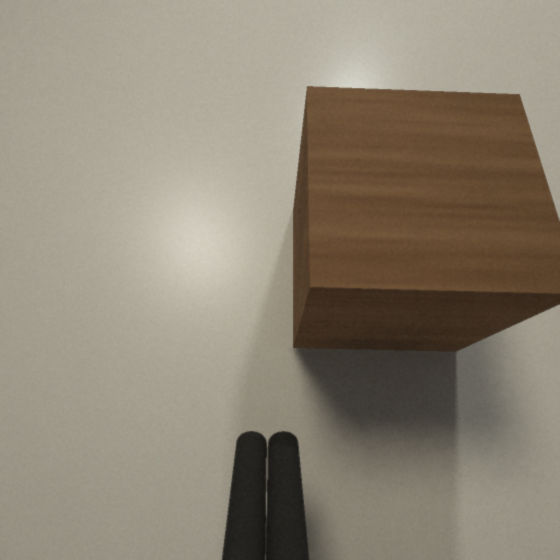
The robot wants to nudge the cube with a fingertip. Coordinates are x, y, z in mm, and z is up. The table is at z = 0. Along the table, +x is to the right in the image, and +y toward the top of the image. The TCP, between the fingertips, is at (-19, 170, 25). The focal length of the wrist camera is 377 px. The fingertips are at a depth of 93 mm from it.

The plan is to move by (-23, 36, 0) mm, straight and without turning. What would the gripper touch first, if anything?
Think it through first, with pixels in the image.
Path of the gripper's tip: (267, 462) to (186, 322)
Height above the table: 25 mm to 25 mm
Nothing is in the way.
Answer: Nothing

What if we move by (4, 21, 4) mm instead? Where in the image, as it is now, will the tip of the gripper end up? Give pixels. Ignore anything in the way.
(282, 372)

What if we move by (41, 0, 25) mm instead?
(483, 470)
